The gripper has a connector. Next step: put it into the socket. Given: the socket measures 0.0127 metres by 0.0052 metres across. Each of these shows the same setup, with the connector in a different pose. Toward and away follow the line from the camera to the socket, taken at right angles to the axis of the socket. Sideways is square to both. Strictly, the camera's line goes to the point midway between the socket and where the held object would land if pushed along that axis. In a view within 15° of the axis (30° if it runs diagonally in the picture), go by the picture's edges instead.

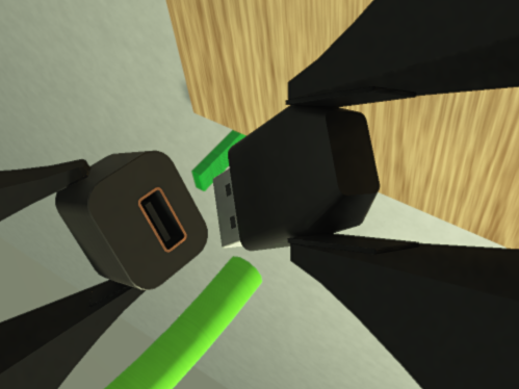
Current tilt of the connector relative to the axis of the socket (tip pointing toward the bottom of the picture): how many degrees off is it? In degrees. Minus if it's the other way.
13
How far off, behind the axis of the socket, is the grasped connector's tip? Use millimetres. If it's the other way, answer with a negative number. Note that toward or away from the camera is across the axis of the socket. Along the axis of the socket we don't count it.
-4.9
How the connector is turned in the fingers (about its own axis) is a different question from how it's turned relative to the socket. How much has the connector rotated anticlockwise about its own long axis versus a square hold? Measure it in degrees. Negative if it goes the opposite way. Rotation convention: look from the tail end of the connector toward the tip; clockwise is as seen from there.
1
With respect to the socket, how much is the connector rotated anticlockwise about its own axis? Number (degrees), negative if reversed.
-30
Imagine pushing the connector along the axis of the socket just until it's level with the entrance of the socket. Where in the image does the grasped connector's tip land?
[143, 205]

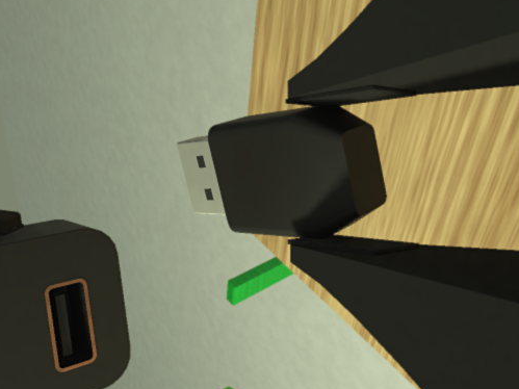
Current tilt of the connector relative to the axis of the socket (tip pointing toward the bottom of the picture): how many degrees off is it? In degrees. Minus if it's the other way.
5
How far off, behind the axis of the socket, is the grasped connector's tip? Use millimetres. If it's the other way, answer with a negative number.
7.7
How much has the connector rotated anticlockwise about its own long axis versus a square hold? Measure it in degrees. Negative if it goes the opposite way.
15
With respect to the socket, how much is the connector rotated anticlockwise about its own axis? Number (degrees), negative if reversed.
8
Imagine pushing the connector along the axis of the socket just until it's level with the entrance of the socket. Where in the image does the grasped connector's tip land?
[178, 174]

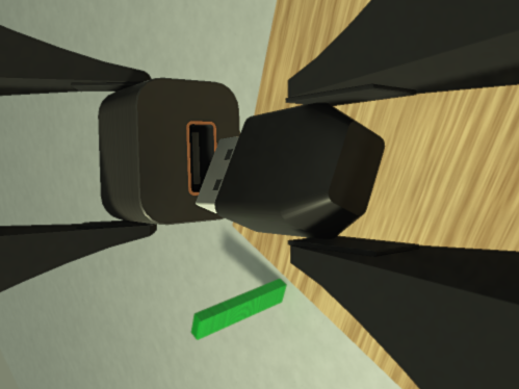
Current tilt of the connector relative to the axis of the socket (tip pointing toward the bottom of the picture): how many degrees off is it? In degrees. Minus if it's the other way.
1
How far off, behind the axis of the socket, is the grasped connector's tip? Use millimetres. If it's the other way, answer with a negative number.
-3.0
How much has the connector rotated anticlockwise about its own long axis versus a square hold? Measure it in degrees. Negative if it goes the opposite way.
-24
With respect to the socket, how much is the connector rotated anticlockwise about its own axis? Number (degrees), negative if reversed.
-25
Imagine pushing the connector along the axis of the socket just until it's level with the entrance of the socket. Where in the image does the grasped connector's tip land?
[189, 176]

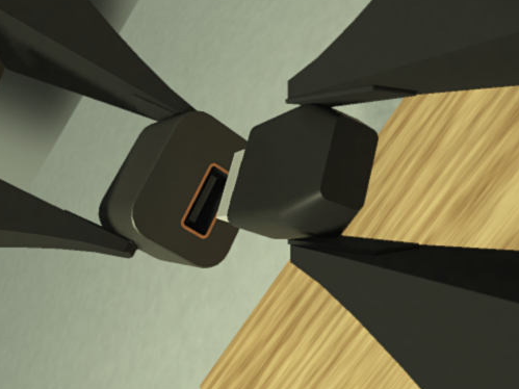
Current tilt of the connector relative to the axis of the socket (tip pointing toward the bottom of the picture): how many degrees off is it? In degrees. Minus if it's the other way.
4
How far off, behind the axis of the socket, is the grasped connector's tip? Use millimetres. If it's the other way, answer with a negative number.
-0.5
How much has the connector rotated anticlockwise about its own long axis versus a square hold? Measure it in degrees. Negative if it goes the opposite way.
-20
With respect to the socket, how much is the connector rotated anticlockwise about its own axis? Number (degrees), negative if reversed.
11
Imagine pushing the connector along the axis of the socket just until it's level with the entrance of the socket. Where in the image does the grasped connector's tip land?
[206, 190]

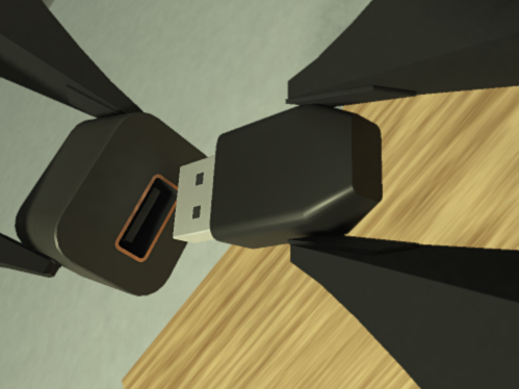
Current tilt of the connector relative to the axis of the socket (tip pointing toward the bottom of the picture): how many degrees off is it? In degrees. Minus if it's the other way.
13
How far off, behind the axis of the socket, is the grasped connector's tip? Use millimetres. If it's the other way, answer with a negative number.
3.8
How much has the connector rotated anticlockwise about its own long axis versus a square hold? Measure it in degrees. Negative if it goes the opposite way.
-16
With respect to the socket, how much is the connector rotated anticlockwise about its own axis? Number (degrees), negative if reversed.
18
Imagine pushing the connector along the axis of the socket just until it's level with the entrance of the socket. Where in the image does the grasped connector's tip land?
[172, 203]

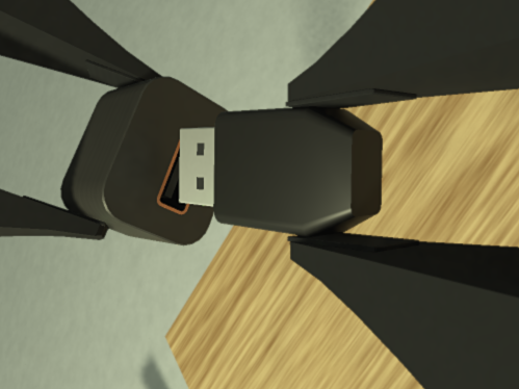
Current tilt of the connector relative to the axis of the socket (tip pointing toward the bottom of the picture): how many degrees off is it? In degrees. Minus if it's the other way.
-3
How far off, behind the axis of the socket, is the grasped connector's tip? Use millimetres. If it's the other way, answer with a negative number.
-2.6
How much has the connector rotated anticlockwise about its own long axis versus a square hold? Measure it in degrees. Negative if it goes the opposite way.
0
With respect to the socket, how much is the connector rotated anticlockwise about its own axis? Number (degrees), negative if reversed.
24
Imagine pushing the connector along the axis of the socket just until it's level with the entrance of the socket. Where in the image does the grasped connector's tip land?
[170, 165]

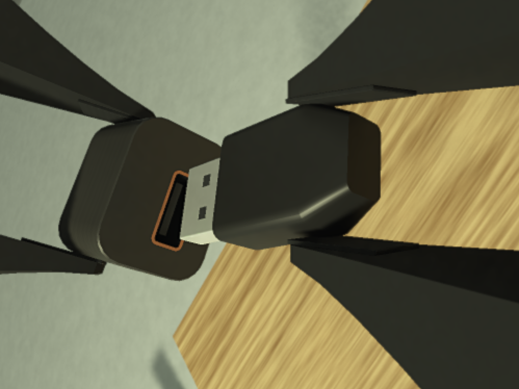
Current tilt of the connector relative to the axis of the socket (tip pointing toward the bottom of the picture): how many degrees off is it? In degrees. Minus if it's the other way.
12
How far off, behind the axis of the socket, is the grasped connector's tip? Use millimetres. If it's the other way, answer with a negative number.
-2.3
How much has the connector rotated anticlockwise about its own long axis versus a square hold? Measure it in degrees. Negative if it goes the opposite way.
-18
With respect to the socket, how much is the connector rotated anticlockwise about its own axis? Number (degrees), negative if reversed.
5
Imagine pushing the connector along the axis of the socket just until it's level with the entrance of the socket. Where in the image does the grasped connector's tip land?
[166, 204]

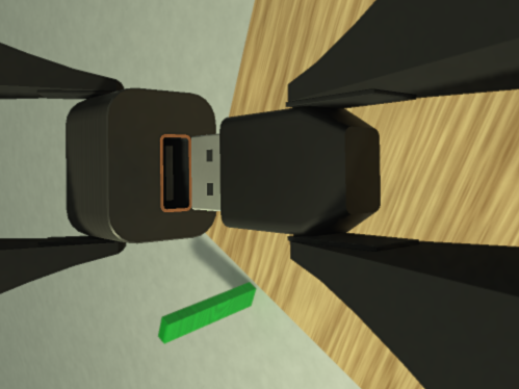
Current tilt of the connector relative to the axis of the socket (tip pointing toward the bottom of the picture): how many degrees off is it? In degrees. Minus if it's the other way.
0
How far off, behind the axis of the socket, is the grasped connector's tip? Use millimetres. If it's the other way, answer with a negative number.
0.0
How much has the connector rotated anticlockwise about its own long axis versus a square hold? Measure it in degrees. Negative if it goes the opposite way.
0
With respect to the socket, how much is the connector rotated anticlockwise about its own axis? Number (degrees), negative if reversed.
0
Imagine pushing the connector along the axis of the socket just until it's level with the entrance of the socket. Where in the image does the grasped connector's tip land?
[176, 173]
